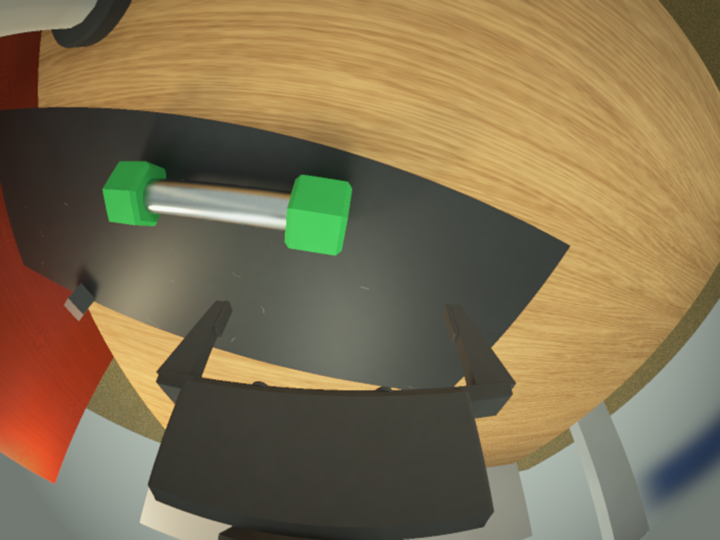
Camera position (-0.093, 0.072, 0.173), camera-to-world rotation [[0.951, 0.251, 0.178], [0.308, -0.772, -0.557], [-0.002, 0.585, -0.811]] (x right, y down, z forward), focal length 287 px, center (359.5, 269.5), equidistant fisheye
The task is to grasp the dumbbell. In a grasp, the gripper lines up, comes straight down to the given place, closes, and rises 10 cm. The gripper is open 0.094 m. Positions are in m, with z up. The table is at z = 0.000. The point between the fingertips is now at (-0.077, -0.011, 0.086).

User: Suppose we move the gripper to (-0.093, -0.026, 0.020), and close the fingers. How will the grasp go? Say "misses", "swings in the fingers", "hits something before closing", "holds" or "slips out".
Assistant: slips out

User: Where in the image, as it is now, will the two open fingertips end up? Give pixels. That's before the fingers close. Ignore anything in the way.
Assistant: (243, 247) and (386, 247)

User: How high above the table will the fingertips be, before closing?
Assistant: 0.020 m

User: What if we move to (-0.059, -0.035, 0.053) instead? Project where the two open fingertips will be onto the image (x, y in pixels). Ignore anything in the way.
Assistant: (278, 303) and (438, 305)

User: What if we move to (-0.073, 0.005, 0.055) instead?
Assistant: (261, 242) and (451, 244)

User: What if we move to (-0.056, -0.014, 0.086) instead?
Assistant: (275, 322) and (478, 323)

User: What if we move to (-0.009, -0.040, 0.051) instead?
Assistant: (357, 326) and (497, 323)
